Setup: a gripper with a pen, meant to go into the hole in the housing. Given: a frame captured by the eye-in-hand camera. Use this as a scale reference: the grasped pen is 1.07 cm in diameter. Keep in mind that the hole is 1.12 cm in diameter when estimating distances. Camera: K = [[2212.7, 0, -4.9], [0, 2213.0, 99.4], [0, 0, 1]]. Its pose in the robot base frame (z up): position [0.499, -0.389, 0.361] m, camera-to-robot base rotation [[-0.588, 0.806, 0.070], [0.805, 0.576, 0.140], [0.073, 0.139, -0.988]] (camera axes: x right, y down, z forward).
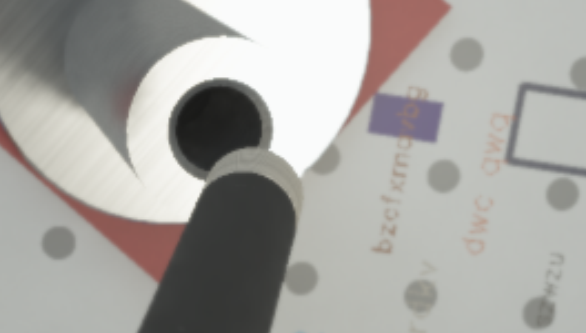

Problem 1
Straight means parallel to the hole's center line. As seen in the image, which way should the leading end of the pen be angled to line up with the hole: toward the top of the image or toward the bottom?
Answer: bottom

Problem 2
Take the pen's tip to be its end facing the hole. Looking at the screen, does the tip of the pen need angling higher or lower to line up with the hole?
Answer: Lower

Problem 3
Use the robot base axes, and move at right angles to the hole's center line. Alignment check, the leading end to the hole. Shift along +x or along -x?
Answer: -x

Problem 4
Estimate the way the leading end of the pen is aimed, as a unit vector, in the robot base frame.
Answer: [-0.20, 0.18, -0.96]

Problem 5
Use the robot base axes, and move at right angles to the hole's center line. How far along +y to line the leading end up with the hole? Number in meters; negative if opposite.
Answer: +0.002

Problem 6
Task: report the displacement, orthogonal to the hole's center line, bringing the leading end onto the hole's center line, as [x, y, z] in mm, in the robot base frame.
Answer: [-2.5, 2.4, 0.0]

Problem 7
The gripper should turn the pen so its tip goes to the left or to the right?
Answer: So the tip goes to the left.

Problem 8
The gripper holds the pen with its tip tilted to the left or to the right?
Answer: The tip is tilted to the right.

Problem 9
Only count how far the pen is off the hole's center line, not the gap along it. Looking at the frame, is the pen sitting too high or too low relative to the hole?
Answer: Too low

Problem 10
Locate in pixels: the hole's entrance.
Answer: (220, 130)

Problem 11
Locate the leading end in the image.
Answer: (254, 193)

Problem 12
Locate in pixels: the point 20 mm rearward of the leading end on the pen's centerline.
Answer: (237, 240)

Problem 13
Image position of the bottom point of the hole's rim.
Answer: (220, 174)

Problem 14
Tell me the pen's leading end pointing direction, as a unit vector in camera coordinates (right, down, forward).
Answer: [0.20, -0.19, 0.96]

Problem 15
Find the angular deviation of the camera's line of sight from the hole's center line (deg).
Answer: 13 deg

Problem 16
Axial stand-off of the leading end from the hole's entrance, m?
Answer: Hard to tell from nearly end-on: roughly 0.024 to 0.053 m. A look from the side would help.

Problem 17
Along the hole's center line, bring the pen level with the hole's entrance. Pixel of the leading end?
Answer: (194, 135)

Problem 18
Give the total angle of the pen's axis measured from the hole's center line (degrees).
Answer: 16 deg
